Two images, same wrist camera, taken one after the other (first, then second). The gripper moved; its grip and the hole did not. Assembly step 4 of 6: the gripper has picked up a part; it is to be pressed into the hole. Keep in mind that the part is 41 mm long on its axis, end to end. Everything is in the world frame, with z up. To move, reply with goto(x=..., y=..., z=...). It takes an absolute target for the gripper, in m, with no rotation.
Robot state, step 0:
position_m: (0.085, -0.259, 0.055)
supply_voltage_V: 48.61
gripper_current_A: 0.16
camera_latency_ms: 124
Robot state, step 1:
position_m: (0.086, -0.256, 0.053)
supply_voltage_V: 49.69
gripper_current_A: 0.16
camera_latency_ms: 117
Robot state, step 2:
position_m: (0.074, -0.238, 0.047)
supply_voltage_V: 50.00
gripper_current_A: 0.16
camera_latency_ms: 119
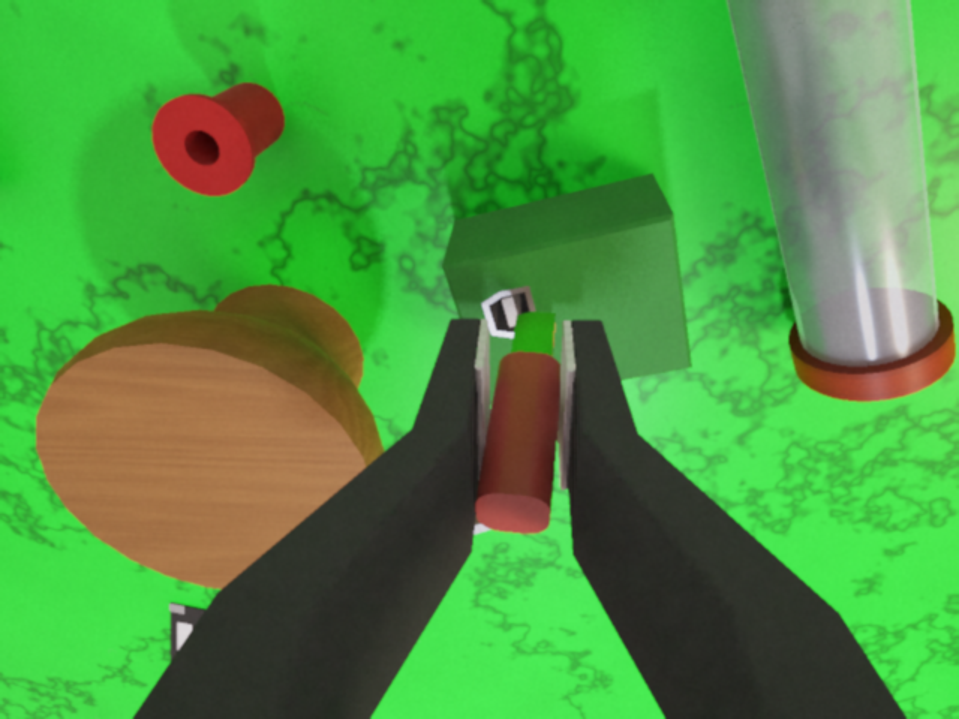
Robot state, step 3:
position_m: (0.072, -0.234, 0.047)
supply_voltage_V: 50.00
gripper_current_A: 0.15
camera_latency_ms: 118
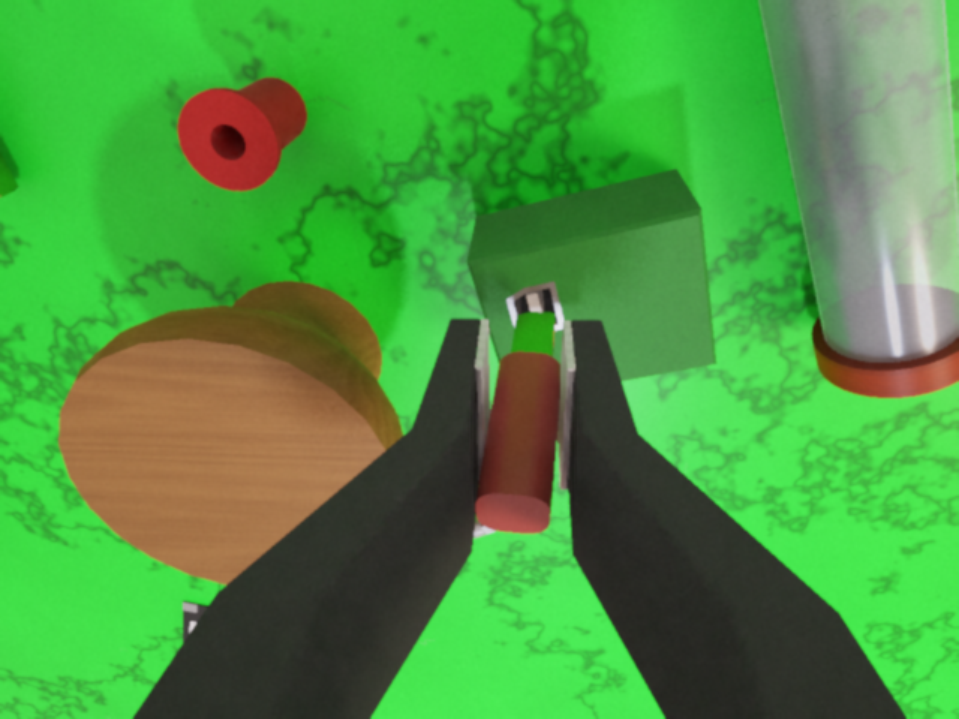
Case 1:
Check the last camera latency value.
118 ms
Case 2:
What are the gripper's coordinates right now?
(0.072, -0.234, 0.047)
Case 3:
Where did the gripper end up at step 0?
(0.085, -0.259, 0.055)
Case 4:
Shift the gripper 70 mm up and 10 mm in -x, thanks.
goto(x=0.062, y=-0.234, z=0.117)
